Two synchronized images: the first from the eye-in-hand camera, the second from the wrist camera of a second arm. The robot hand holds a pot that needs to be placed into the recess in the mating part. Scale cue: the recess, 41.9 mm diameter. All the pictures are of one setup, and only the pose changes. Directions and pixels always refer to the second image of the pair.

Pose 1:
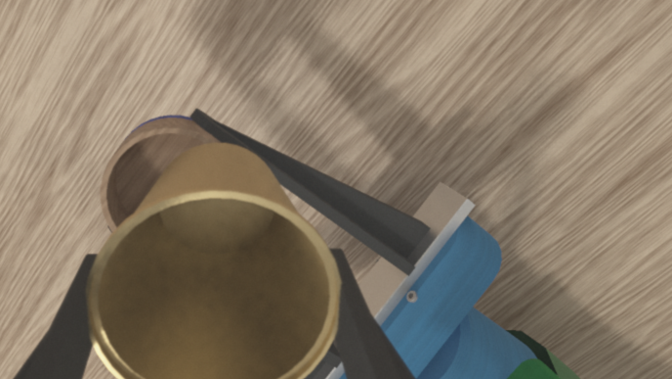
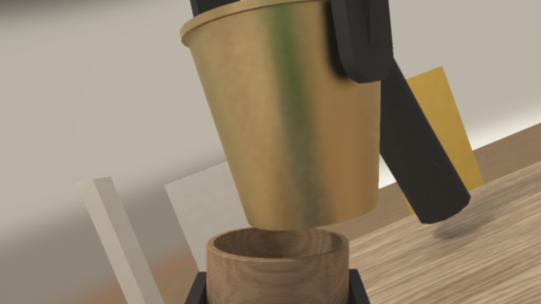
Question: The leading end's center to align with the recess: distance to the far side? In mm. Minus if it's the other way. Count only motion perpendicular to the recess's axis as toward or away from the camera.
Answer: 11.4

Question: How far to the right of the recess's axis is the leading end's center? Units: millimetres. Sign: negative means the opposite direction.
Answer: 10.7
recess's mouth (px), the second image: (278, 239)

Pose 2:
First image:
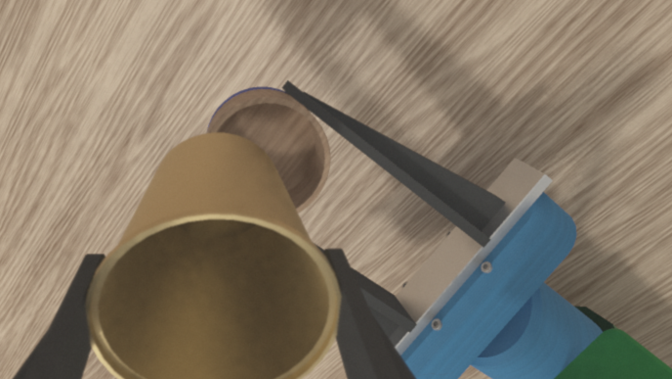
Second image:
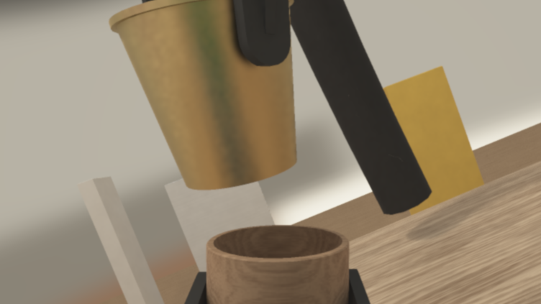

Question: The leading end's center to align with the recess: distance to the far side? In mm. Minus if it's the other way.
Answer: -12.6

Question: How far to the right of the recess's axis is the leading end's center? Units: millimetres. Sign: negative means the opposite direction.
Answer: -12.2
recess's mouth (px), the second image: (278, 239)
